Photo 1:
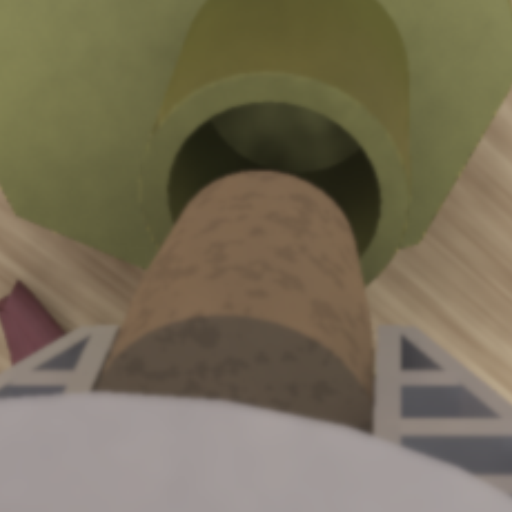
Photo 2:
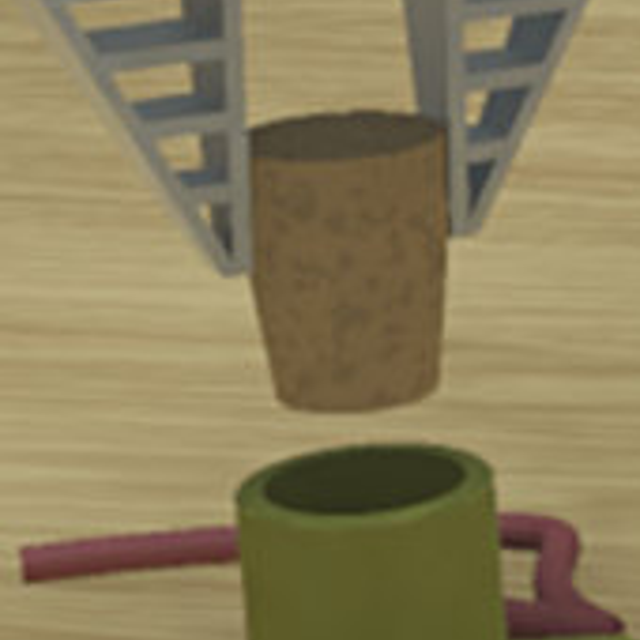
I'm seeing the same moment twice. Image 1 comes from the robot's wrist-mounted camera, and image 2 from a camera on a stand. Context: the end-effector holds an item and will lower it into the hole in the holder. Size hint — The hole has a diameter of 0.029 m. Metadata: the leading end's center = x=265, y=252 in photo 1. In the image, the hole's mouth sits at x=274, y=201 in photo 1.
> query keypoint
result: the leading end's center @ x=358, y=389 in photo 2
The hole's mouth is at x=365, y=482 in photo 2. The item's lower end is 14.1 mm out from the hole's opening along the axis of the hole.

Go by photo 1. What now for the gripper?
It's lined up and straight, so slide it straight in.
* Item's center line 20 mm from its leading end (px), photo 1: x=250, y=340
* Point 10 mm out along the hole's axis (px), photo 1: x=268, y=237
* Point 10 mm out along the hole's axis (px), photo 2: x=359, y=416
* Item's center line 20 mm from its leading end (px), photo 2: x=347, y=256
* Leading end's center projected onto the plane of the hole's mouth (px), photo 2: x=365, y=482
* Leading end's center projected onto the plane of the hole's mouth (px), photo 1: x=274, y=201
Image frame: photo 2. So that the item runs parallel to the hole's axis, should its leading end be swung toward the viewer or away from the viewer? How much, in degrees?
0°
